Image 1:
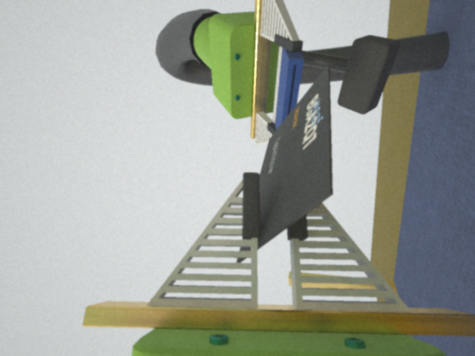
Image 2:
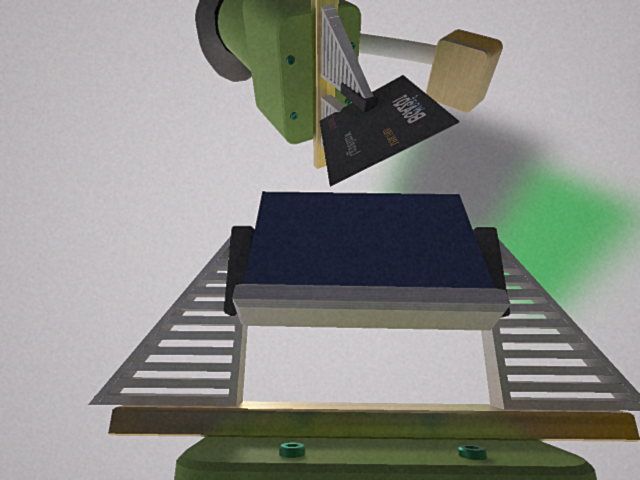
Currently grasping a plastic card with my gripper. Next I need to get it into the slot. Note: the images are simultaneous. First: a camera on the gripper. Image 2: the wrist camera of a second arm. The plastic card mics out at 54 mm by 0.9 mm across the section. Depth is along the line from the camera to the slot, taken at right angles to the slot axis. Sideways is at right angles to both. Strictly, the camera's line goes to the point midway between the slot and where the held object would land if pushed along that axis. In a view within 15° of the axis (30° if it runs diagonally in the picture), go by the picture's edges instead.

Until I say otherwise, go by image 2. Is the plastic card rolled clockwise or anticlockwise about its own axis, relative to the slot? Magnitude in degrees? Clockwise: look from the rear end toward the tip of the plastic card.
28° clockwise
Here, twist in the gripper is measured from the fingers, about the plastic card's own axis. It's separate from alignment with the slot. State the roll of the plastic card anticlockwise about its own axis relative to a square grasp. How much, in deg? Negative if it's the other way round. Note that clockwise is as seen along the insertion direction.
-27
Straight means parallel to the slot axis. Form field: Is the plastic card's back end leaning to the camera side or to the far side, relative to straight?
The back end leans 11° to the far side.
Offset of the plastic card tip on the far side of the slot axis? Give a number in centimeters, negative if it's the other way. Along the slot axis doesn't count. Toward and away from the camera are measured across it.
0.6
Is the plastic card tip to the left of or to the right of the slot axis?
right
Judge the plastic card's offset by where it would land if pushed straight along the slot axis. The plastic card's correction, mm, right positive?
-13 mm
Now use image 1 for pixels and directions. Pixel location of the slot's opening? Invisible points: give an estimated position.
[289, 107]
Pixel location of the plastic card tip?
[295, 106]
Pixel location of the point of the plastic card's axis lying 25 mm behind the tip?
[291, 132]
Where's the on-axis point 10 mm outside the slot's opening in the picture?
[291, 114]
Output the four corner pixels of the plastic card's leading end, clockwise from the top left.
[326, 66], [327, 67], [271, 138], [270, 137]
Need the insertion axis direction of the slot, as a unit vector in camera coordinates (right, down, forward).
[0.02, -0.65, 0.76]
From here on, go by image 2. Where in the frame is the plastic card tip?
[391, 155]
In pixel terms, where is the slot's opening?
[359, 203]
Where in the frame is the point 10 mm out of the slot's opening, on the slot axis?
[357, 183]
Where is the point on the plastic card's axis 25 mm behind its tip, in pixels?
[379, 133]
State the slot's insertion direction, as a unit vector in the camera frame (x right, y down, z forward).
[-0.02, 0.74, -0.67]
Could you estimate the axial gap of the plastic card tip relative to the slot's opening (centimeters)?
3.1
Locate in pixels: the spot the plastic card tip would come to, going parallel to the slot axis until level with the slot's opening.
[402, 210]
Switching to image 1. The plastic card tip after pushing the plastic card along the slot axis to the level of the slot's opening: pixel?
[288, 86]
